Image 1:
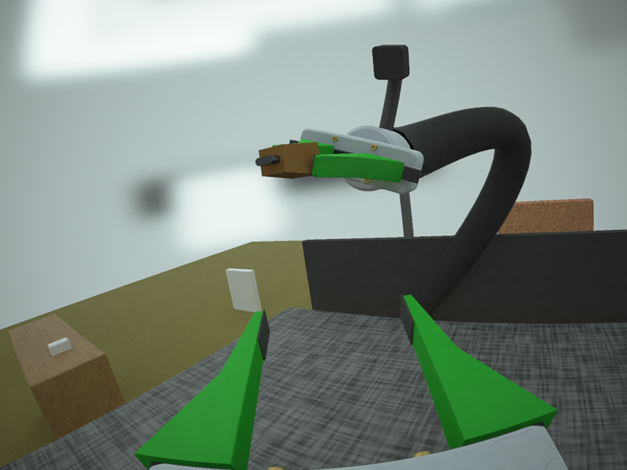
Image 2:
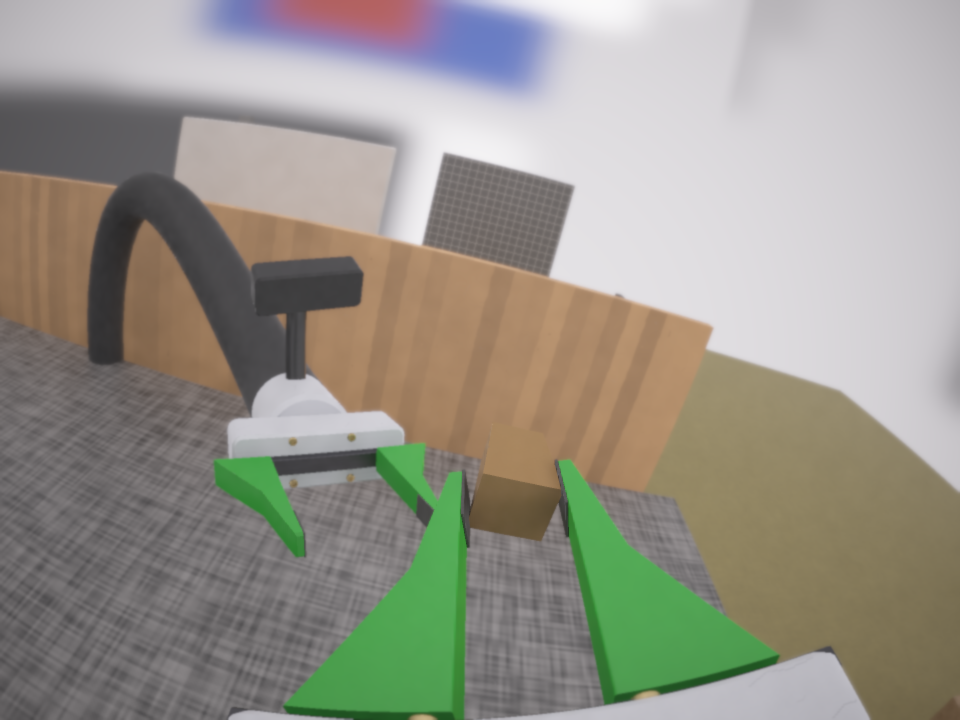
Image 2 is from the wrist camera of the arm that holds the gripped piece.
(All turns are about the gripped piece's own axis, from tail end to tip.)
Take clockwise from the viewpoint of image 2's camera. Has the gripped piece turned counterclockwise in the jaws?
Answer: No
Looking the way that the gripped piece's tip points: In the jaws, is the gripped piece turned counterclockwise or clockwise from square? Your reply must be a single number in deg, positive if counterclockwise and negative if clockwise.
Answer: -21
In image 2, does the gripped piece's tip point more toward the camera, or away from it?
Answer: Away
